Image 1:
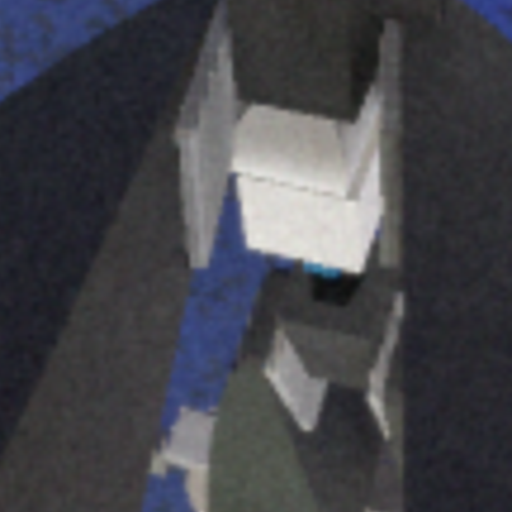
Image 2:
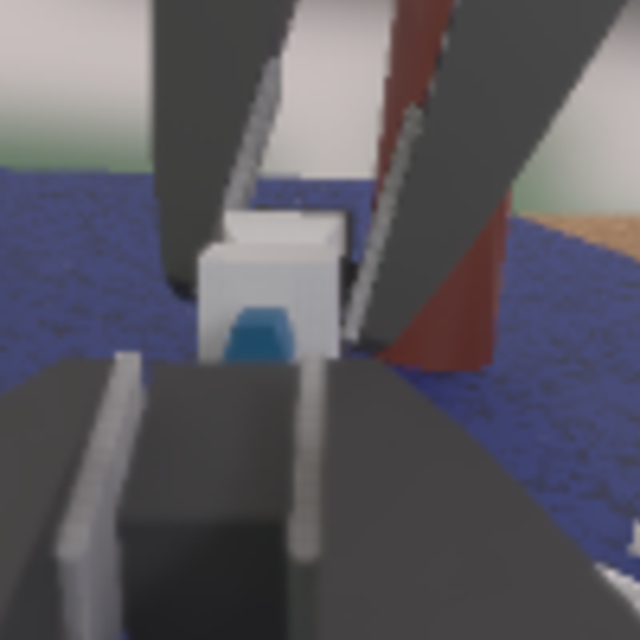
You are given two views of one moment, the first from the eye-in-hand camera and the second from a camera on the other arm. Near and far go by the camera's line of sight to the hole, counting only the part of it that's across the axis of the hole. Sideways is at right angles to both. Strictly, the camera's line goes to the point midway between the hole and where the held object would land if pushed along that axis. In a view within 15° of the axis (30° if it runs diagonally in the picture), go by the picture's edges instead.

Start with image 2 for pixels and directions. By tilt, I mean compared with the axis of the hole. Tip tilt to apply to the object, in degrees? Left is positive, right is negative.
-5°

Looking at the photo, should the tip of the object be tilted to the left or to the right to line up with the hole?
To the right.

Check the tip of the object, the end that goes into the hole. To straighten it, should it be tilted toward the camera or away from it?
Away from it
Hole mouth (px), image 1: [336, 279]
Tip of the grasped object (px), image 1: [327, 254]
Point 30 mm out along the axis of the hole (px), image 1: [291, 173]
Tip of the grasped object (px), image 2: [254, 354]
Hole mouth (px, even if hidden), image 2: [232, 428]
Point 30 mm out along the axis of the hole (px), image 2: [251, 287]
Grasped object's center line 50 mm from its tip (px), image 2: [297, 267]
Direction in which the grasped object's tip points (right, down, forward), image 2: [-0.07, 0.15, -0.99]
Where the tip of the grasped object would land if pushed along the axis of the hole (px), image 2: [246, 414]
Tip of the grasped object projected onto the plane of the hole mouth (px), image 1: [342, 290]

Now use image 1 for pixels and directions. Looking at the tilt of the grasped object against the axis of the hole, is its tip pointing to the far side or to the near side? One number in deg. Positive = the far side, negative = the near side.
-9

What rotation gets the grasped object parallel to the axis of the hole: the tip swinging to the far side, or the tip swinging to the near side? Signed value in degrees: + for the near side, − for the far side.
-9
